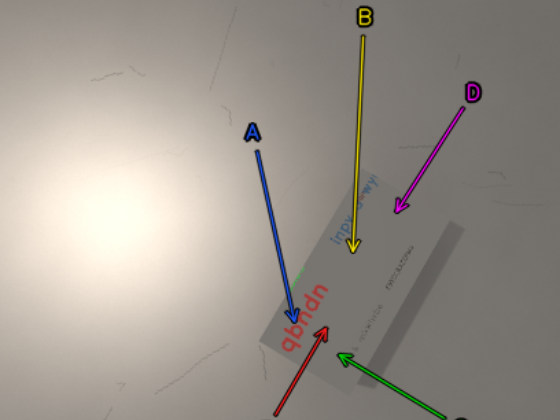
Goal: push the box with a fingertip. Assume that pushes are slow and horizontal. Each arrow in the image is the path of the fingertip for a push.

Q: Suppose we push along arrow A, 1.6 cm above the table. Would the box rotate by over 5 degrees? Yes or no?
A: Yes
